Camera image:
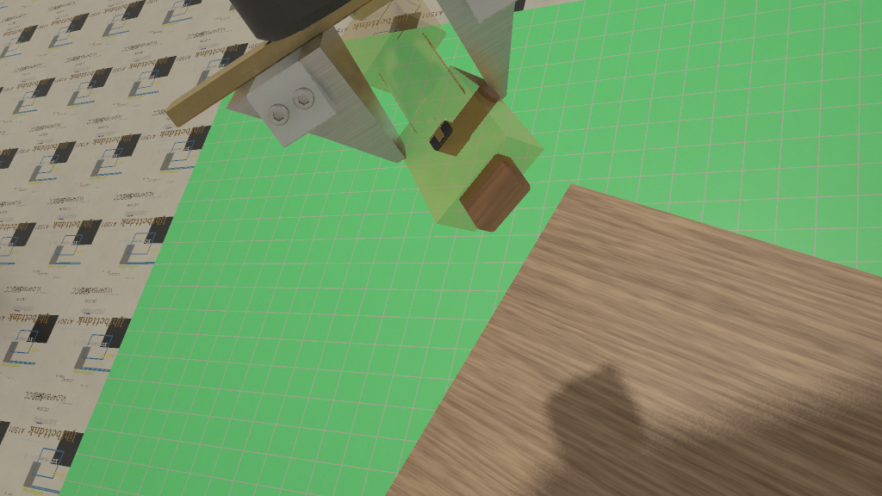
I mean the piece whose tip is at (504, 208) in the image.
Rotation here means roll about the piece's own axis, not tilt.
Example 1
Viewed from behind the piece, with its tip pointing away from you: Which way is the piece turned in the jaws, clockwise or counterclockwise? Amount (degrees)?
clockwise, 25°

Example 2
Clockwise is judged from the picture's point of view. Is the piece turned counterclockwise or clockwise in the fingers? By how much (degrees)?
counterclockwise, 25°

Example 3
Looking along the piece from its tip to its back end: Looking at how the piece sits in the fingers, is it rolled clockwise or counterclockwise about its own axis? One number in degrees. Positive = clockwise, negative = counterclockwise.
-25

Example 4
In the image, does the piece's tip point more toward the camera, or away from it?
toward

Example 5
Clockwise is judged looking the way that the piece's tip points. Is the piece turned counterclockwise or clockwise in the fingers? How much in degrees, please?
clockwise, 25°
